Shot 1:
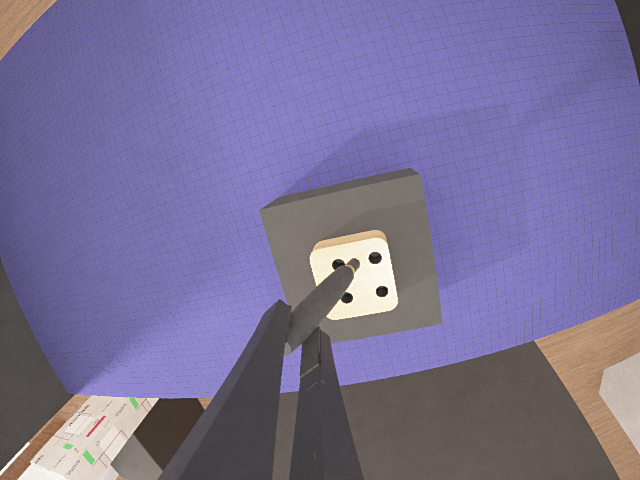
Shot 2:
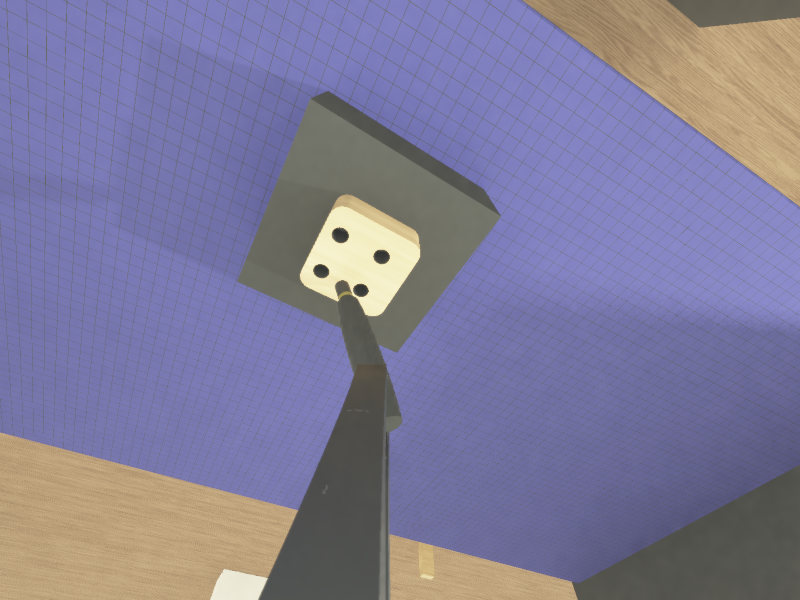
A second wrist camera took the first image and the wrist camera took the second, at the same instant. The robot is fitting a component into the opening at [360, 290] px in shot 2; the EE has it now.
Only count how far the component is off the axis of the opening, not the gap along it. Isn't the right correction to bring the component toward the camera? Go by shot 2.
No
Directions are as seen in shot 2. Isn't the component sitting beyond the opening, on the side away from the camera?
No
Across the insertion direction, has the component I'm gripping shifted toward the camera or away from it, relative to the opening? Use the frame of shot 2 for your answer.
It has shifted toward the camera.
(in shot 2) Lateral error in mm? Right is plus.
-11.3 mm
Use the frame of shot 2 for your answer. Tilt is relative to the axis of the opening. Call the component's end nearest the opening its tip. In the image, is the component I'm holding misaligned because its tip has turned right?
No
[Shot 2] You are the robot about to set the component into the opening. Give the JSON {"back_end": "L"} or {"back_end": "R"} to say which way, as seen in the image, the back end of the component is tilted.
{"back_end": "R"}
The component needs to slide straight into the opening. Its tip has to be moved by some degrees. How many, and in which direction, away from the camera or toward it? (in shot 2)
4 degrees, away from the camera.
